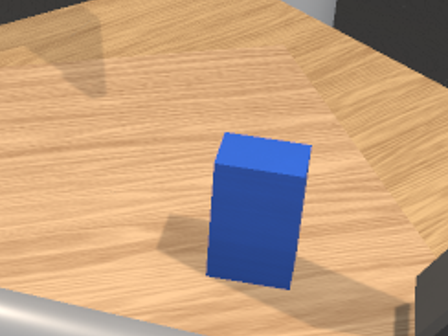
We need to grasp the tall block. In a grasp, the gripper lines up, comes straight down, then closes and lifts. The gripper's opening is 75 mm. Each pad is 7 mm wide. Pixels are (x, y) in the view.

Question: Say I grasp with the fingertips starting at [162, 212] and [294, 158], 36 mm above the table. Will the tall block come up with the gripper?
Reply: No
